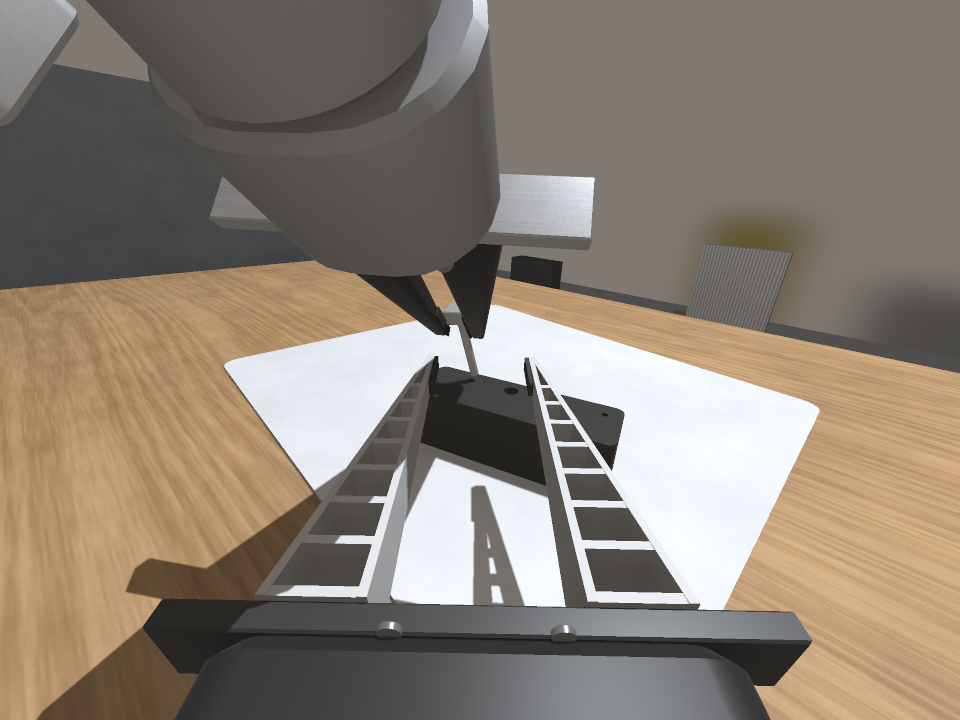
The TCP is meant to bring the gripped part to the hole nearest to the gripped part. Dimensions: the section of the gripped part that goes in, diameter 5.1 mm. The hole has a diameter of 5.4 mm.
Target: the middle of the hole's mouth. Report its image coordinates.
[470, 380]

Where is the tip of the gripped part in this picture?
[474, 373]

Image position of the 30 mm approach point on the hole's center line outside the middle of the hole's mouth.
[472, 335]

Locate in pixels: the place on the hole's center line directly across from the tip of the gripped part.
[470, 373]

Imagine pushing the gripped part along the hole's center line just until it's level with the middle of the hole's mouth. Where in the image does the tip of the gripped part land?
[474, 380]

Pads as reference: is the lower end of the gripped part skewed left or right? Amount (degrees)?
right, 11.4°

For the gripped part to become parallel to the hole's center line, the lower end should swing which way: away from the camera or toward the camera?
toward

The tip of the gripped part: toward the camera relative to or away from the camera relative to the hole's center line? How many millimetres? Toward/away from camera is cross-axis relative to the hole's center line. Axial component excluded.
away, 0.5 mm

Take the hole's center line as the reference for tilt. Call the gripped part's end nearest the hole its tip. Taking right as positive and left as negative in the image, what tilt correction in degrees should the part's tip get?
-13.3°

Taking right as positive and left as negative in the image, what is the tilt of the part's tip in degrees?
13.3°

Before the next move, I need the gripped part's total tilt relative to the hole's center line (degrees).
17.3°
